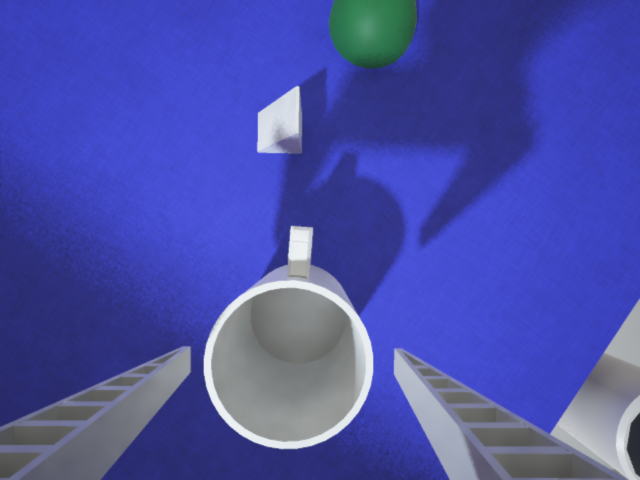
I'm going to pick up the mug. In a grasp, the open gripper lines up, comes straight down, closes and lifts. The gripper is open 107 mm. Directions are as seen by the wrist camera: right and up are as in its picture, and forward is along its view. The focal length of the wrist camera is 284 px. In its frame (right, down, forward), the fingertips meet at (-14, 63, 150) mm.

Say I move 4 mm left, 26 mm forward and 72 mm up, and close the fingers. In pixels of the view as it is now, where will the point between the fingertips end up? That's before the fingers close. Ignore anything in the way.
(290, 225)

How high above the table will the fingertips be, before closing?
58 mm

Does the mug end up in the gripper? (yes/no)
yes
